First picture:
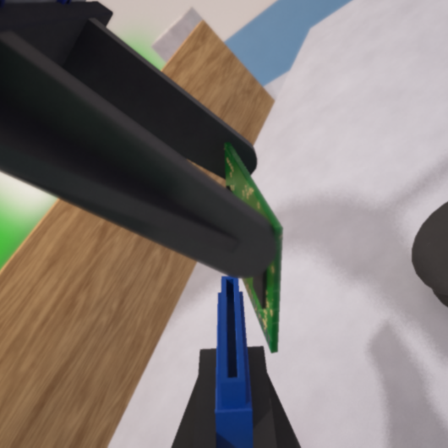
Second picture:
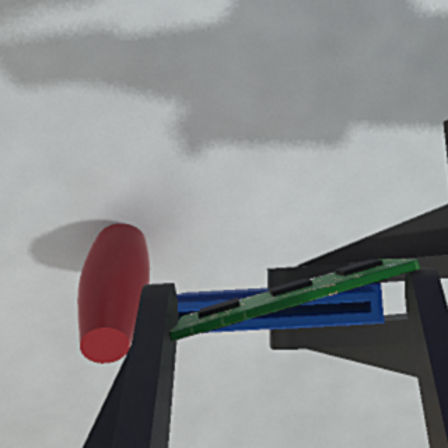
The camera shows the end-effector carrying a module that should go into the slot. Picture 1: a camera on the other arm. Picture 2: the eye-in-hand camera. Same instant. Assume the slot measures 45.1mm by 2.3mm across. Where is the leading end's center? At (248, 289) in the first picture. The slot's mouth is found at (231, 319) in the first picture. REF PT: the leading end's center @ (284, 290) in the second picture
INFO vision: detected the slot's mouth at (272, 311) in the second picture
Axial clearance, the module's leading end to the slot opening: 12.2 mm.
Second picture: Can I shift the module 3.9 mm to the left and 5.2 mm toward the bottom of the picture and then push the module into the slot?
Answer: Not yet. Tilt the module's back end 9° to the left, pivoting on its leading end. Turn it 12° clockwise, as seen from its back end. Then make that move, and push it straight in.
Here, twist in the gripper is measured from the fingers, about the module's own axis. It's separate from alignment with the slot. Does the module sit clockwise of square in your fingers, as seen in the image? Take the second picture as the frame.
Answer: No
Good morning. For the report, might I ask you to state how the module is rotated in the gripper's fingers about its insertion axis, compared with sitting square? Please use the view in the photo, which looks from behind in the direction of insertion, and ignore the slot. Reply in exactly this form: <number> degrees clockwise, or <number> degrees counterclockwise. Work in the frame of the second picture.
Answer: 12 degrees counterclockwise
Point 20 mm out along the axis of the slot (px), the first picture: (229, 257)
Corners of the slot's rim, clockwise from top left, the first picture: (226, 278), (233, 278), (237, 376), (227, 377)
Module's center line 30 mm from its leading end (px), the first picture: (248, 191)
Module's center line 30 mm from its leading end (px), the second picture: (296, 298)
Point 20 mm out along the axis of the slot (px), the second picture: (262, 319)
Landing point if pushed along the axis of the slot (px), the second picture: (289, 287)
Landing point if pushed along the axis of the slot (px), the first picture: (249, 327)
